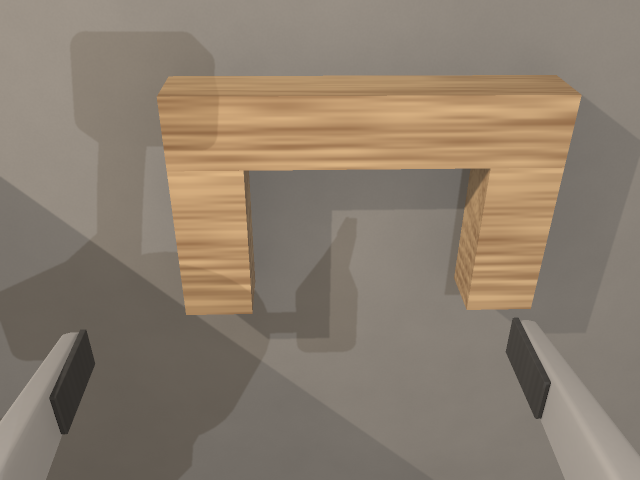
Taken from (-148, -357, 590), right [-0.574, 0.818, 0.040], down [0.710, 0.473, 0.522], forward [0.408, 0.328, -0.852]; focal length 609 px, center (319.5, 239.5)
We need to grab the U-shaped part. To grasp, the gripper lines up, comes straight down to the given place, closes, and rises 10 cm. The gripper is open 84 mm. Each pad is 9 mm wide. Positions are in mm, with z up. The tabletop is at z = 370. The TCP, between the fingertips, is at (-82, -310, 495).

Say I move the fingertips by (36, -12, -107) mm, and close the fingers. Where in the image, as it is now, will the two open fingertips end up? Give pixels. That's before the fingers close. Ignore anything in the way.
(100, 200) and (329, 196)

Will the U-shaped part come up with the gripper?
Yes.

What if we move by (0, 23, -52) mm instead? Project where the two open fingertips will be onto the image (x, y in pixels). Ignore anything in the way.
(219, 257) and (511, 251)

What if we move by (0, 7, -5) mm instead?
(130, 344) and (525, 333)

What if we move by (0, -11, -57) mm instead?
(111, 188) and (416, 182)
